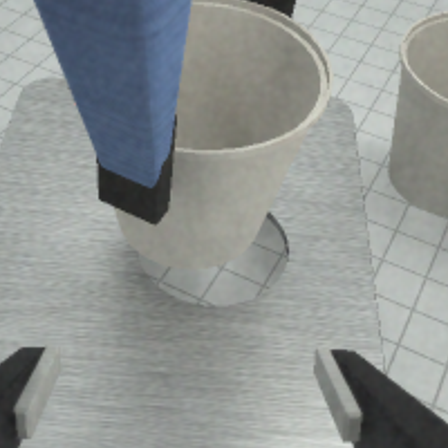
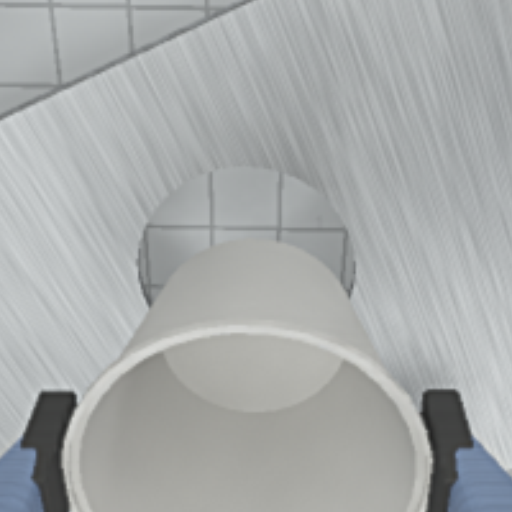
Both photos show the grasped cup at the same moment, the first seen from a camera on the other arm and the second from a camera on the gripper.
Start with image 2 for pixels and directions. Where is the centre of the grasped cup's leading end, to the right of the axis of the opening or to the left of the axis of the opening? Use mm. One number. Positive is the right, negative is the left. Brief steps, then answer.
Leading end at (254, 331), opening at (246, 272)
Gap along the axis ≈ 11.4 mm
Pushed straight in, it lands at (255, 304)
Its miss has a component of 10.3 px to the right
Scale that way ≈ 4.55 px/mm
Offset = 10.3 / 4.55 = 2.3 mm
So: 2.3
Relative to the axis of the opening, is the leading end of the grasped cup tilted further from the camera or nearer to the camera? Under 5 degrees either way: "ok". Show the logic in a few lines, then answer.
Leading end at (254, 331)
50 mm back along its center line: (247, 480)
If it were straight, that would be at (247, 485)
The difference has a component of 4.8 px nearer to the camera
At about 4.4 px/mm, that's 4.8 / 4.4 = 1.1 mm
Its rear end leans asin(1.1 / 50) = 1° that way, so its leading end points further from the camera
So: ok
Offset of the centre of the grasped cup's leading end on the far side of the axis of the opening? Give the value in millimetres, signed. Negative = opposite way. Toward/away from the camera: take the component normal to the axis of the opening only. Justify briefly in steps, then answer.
Image 2: leading end at (254, 331), opening at (246, 272)
Image 1: leading end at (189, 213), opening at (212, 244)
Let g be the gap along the axis, d the offset away from image 2's camera, and s the offset to the right in image 2
s ≈ 2.3 mm
In image 2 it looks 12.1 mm out along the axis: 0.47 g + 0.88 d - 0.01 s = 12.1
In image 1 it looks 8.5 mm out along the axis: 0.66 g + 0.33 d - 0.68 s = 8.5
Solving: g = 11.4 mm, d = 7.7 mm
So: 7.7
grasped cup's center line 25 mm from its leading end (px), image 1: (193, 149)
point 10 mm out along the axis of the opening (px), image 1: (214, 222)
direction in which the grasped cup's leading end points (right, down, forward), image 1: [-0.04, 0.59, 0.81]
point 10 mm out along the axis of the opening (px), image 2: (245, 296)
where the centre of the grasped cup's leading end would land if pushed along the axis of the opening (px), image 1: (188, 239)
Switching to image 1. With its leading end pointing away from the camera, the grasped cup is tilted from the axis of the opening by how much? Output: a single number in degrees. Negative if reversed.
0
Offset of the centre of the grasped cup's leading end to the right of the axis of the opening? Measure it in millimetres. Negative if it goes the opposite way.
-7.8
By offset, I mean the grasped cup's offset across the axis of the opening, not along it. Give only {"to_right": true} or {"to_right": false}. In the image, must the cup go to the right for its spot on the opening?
{"to_right": true}
